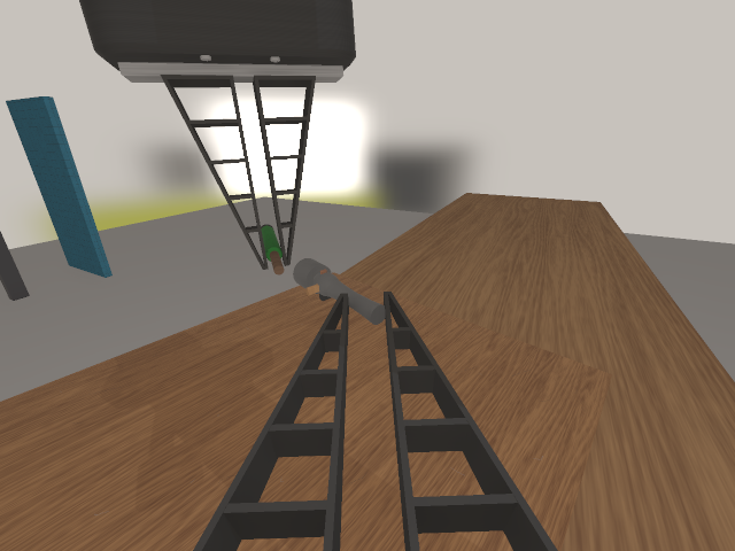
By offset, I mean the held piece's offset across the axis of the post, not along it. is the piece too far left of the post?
no
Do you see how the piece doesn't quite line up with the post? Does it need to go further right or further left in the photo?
It needs to go further left.
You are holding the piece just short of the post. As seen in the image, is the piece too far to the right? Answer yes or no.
Yes
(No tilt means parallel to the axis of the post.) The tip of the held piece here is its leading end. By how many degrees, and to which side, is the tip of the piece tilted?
19° to the left
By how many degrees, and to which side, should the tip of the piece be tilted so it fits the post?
19° to the right
